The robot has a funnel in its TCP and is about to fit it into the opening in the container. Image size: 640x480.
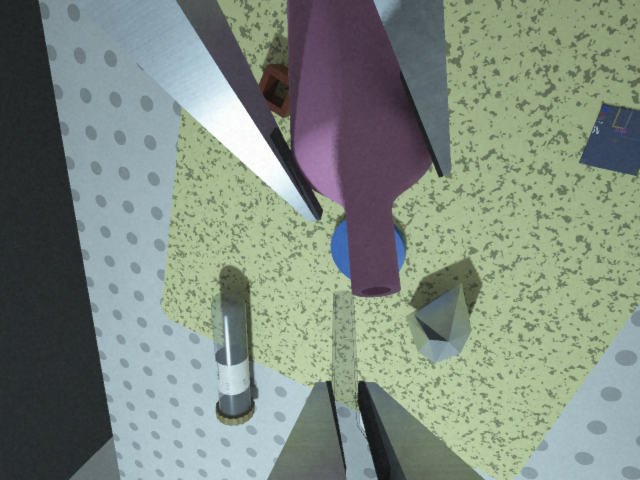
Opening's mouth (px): (376, 291)
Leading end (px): (343, 294)
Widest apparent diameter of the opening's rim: 30 px
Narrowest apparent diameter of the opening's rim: 8 px
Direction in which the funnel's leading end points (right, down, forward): [0.01, -0.89, 0.46]
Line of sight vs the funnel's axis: 70°
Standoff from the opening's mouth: 1 mm
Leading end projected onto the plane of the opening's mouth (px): (343, 291)
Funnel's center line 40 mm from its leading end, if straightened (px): (352, 437)
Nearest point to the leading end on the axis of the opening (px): (376, 293)
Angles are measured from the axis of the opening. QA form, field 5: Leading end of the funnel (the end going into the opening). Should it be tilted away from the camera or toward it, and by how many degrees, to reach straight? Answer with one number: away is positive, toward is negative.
-6°
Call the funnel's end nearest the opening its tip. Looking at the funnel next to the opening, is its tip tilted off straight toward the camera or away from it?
Its tip is tilted off away from the camera.
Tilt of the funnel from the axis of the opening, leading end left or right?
Right
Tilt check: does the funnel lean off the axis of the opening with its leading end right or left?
Right
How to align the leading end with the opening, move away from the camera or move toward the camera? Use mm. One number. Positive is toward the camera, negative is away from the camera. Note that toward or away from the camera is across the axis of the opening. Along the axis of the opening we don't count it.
-2
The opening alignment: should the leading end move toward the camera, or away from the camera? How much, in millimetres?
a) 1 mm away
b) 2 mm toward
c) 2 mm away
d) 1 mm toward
c
